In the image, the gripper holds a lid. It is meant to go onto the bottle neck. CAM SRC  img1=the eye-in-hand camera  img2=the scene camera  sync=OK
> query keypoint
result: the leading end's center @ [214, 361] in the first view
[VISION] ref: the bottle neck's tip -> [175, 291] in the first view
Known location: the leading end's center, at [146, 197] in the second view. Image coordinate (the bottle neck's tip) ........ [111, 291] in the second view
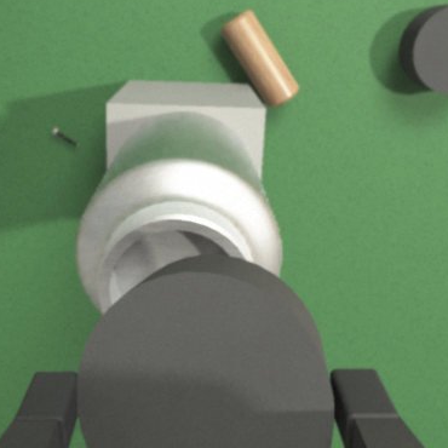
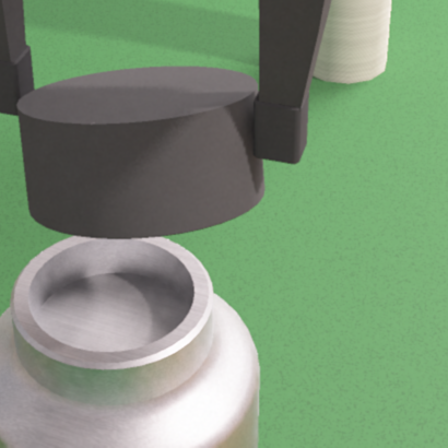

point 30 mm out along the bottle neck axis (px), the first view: [171, 350]
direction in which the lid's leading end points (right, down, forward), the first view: [0.19, 0.03, 0.98]
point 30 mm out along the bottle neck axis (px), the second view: [104, 193]
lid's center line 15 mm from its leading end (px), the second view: [140, 133]
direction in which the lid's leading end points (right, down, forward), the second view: [0.09, 0.98, 0.19]
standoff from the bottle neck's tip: 32.5 mm
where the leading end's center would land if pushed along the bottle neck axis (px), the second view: [150, 305]
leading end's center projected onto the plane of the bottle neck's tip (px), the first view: [211, 295]
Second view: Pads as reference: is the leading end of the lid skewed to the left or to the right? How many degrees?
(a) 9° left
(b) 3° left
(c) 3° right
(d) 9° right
d
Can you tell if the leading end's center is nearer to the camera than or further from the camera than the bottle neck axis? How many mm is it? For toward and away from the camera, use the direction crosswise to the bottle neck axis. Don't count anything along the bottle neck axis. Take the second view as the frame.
5.7 mm nearer
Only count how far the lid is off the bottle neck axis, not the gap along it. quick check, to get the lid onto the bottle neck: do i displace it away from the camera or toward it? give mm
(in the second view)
away from the camera, 5.7 mm
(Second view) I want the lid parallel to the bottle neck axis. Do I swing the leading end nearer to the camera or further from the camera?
further
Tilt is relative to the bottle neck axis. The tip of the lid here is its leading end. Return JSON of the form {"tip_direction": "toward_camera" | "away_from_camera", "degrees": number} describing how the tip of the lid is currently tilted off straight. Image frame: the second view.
{"tip_direction": "toward_camera", "degrees": 19}
